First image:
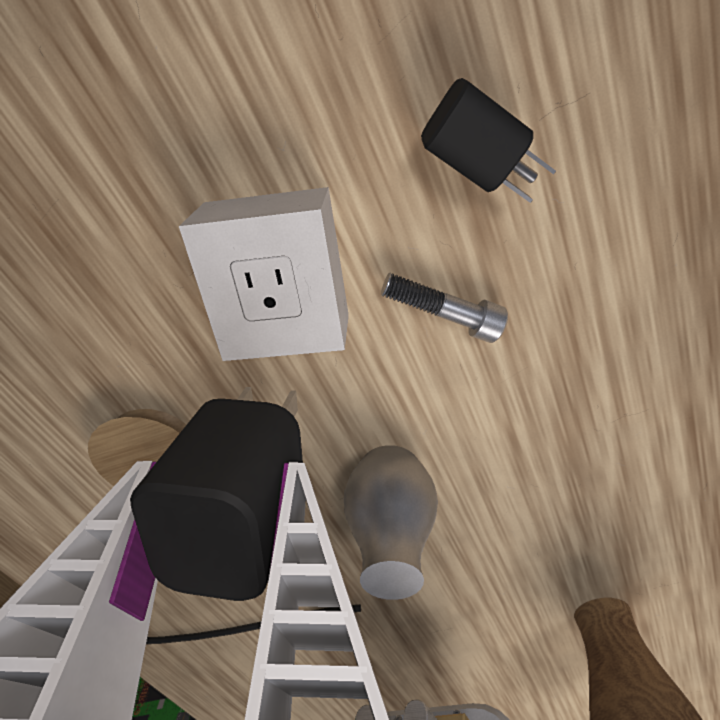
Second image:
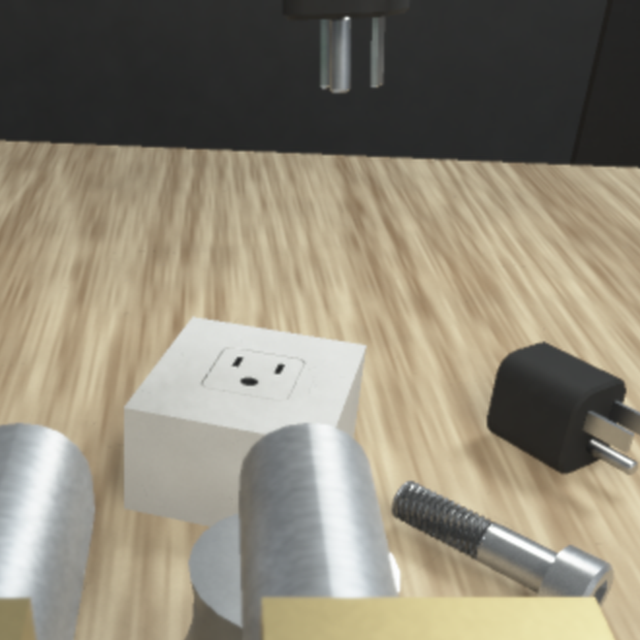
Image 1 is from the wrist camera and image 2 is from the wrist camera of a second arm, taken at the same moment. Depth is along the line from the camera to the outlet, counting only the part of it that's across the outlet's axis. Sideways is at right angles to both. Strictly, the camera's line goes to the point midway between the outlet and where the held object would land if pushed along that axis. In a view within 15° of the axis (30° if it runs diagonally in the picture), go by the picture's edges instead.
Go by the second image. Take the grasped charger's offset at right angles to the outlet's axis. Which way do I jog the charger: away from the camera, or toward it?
away
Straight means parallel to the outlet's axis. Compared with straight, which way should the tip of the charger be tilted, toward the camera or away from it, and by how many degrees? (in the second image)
Away from the camera, 6.7°
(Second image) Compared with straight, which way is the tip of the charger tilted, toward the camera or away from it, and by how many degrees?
Toward the camera, 6.7°
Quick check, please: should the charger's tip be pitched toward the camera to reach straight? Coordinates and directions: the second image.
No
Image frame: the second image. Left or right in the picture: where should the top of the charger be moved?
Right
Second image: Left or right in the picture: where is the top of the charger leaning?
Left
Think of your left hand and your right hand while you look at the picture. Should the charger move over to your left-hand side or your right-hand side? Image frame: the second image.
It should move over to the left-hand side.
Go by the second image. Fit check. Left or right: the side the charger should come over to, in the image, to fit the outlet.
Left
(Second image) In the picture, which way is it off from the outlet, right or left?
right
